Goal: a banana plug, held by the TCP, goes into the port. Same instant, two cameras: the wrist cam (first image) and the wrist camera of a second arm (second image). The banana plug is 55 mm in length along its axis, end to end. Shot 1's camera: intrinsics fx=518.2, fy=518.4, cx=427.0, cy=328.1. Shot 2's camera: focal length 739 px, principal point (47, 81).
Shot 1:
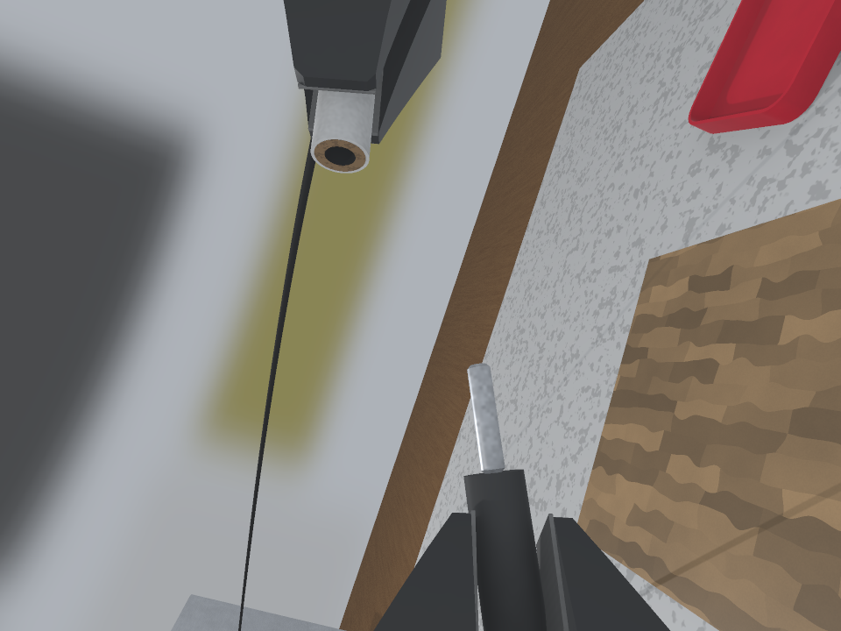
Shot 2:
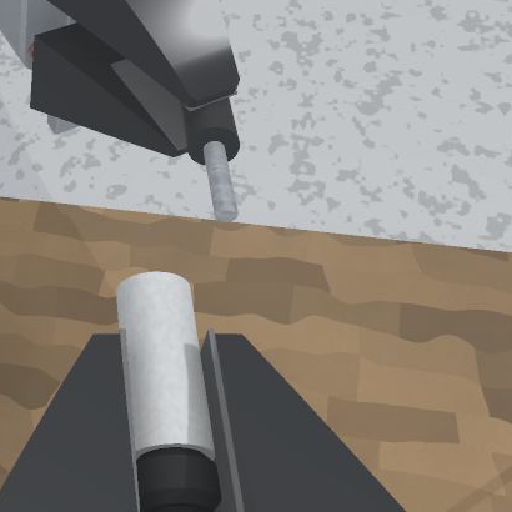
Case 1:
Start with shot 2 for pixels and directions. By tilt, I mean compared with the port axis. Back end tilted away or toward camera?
away

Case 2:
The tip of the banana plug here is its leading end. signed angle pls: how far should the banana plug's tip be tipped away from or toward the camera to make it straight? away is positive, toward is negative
+9.8°

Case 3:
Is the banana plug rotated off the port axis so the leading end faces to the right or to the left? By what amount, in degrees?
0.9 deg left

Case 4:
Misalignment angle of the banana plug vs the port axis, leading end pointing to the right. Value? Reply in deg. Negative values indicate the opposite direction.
-0.9

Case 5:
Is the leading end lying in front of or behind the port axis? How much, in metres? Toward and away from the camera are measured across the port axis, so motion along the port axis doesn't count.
0.0278 m behind

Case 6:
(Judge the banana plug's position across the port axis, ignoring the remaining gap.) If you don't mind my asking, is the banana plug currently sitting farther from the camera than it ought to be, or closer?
farther

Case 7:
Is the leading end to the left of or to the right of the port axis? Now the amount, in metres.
0.0119 m right

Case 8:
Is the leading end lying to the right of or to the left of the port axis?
Right
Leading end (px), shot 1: (478, 364)
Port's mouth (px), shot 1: (340, 156)
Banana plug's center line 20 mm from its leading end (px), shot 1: (495, 485)
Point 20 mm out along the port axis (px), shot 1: (326, 276)
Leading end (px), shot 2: (226, 216)
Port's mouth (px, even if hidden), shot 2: (153, 290)
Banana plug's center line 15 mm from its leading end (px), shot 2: (215, 157)
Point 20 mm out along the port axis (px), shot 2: (138, 160)
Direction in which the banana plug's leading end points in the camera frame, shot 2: [-0.05, 0.59, -0.81]
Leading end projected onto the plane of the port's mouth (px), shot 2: (259, 374)
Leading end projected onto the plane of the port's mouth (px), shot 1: (480, 224)

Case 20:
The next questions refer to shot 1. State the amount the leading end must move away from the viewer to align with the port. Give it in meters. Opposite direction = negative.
-0.0180
